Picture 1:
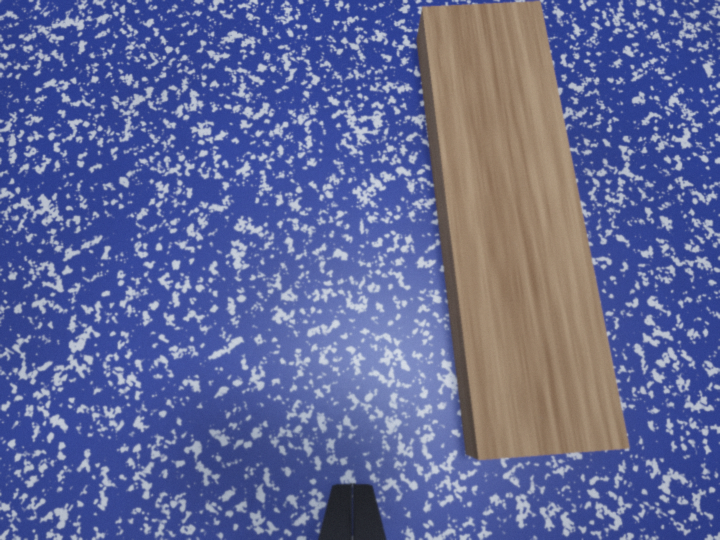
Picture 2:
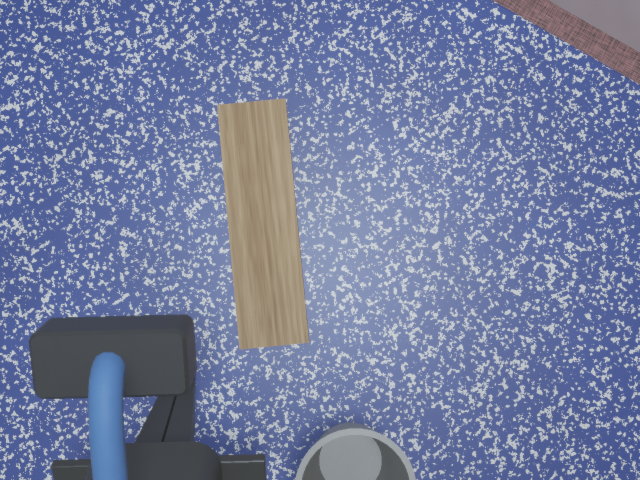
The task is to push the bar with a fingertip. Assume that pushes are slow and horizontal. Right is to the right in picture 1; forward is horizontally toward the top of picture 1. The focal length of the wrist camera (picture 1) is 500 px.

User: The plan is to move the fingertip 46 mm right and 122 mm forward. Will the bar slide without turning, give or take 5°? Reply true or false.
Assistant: false

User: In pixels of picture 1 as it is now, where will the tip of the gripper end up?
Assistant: [476, 133]

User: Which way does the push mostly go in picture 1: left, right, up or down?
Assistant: up
